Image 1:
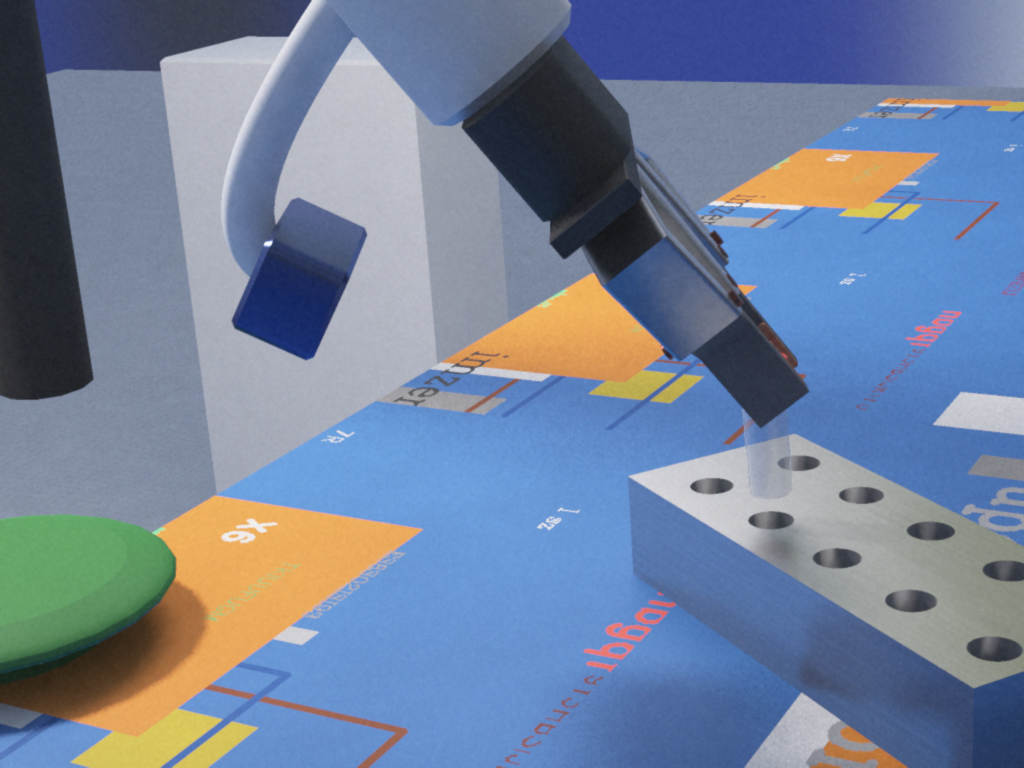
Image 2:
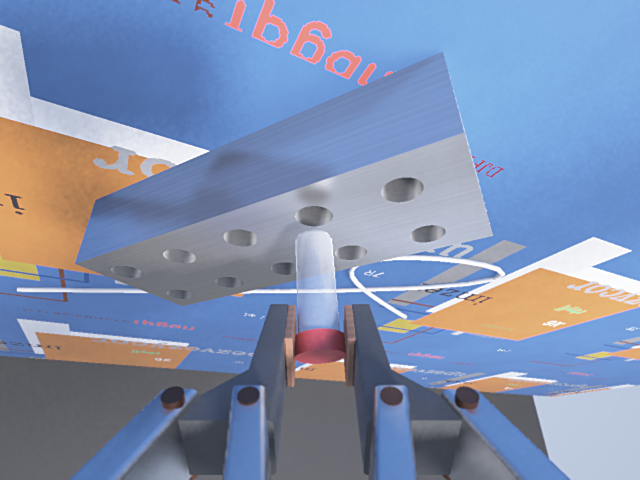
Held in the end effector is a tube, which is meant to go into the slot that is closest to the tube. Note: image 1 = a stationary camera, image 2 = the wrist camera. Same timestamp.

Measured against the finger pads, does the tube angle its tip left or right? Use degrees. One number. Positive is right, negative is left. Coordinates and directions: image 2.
-3
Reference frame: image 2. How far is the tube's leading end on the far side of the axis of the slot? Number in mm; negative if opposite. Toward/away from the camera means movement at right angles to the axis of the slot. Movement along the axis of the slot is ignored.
+0.2
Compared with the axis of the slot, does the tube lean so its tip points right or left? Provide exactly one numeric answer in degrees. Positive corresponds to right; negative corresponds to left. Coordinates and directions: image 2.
-3
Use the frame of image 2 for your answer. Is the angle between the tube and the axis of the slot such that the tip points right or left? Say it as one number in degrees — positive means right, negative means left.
-3
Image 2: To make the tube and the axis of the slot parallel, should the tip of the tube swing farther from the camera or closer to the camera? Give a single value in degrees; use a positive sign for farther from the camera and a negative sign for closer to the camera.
-3
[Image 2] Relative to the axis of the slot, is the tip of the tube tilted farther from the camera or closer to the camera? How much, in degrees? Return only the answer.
Farther, 3°
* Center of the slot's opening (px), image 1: (771, 520)
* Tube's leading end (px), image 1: (771, 492)
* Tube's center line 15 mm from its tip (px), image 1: (767, 440)
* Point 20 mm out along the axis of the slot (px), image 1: (769, 452)
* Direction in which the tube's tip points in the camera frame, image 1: [0.12, 0.95, 0.27]
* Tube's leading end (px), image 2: (313, 238)
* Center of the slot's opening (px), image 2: (314, 216)
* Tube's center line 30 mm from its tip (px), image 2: (318, 327)
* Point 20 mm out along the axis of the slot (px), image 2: (314, 270)
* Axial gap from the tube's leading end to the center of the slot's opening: 8.4 mm
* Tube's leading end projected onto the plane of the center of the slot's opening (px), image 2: (313, 216)
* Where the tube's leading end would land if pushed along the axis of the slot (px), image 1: (772, 520)
